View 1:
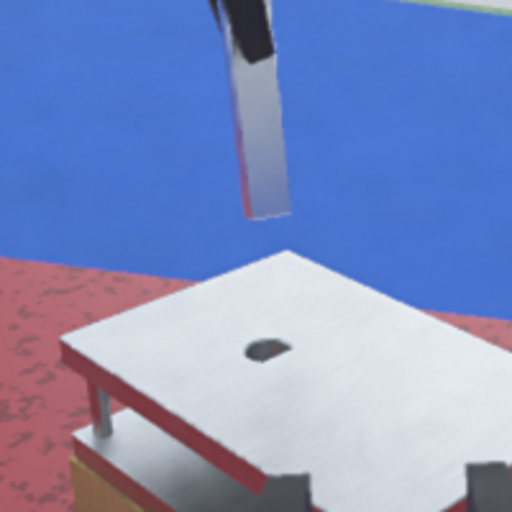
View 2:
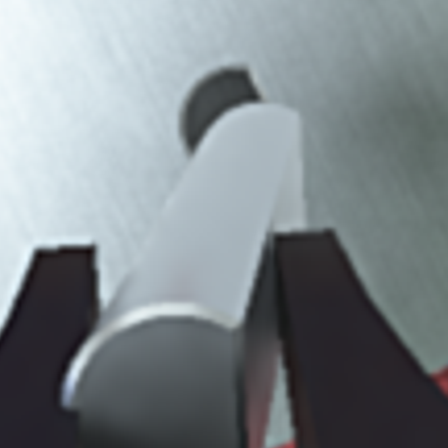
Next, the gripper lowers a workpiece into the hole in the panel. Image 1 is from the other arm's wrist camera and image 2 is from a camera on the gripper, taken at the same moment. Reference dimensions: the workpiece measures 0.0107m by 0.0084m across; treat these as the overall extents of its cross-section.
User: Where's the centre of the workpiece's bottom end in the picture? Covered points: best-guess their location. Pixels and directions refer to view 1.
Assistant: x=268, y=214

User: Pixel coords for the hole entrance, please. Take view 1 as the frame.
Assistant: x=268, y=350

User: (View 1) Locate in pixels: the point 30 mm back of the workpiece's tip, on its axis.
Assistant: x=252, y=79

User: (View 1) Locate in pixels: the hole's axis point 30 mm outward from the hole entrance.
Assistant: x=263, y=234

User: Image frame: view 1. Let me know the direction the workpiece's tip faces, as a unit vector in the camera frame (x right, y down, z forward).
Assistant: [0.05, 0.92, 0.38]

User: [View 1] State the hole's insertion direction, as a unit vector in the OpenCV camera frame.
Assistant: [-0.03, 0.90, 0.44]

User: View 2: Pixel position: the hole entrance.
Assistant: x=238, y=124

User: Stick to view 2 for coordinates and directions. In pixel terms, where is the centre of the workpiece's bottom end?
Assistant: x=264, y=168

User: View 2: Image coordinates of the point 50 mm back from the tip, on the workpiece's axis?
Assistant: x=197, y=366

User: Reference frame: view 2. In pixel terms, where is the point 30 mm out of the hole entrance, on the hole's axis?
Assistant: x=244, y=168

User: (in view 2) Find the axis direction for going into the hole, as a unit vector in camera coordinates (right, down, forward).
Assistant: [-0.03, -0.02, 1.00]

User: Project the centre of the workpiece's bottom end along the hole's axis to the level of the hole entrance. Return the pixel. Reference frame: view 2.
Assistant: x=252, y=117

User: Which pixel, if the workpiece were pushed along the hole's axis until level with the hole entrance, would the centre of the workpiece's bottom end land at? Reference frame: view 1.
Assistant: x=273, y=352

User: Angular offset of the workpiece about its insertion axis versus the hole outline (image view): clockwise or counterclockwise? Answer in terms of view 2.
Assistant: clockwise

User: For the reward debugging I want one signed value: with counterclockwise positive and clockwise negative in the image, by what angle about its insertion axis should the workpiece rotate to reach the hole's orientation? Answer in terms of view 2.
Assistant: 22°

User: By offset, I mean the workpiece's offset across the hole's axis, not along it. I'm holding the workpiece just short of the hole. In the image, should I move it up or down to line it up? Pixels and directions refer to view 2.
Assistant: down

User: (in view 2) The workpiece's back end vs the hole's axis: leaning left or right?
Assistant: Left

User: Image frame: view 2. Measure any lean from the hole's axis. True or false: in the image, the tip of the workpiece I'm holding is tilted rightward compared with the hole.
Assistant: True

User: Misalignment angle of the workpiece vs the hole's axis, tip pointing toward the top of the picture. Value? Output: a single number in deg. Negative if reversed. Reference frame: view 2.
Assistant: 3

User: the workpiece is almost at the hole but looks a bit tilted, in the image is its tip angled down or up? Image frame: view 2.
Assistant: its tip is angled up.

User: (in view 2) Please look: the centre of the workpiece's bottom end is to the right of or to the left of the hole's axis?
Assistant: Right

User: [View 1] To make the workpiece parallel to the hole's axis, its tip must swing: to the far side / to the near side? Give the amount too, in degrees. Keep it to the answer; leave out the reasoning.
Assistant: Far side, 5°
